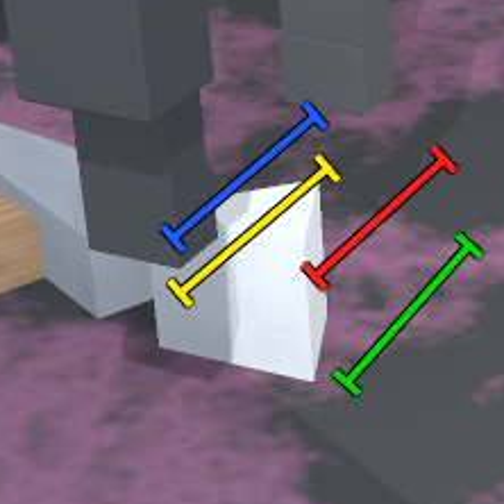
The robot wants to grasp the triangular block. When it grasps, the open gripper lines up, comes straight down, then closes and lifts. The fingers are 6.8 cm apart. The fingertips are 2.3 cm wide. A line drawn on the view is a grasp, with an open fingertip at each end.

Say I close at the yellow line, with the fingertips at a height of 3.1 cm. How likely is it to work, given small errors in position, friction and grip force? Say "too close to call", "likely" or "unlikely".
likely
